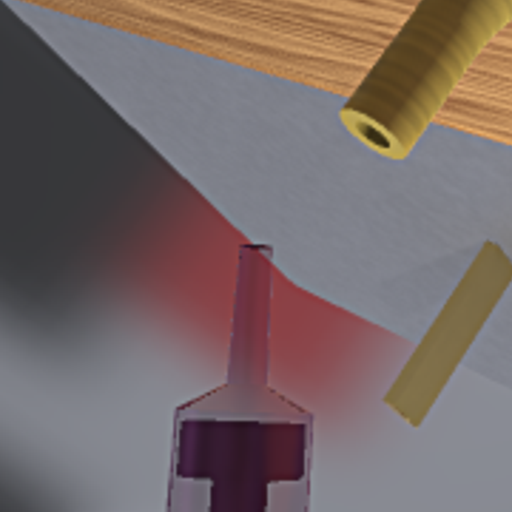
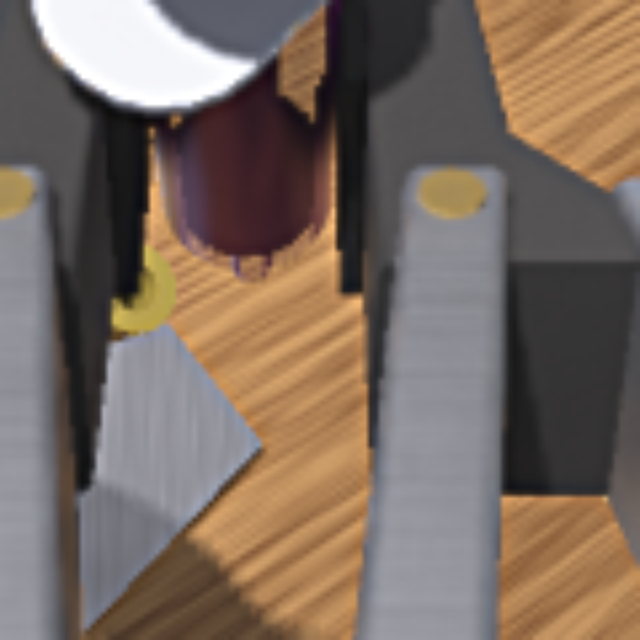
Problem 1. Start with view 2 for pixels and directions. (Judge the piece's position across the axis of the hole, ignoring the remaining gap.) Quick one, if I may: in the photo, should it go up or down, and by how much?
Up, 2 mm
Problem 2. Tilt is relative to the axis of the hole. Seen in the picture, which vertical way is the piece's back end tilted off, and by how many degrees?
Up, 20°
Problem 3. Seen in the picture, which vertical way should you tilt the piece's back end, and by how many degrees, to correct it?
Down, 20°
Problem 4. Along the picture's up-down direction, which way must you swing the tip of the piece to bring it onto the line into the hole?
Upward
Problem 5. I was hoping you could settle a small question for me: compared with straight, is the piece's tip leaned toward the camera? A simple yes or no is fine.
No
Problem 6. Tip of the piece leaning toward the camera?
No
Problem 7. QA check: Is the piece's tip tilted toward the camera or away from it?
The tip is tilted 25° away from the camera.
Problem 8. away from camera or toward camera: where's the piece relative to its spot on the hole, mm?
away from camera, 3 mm
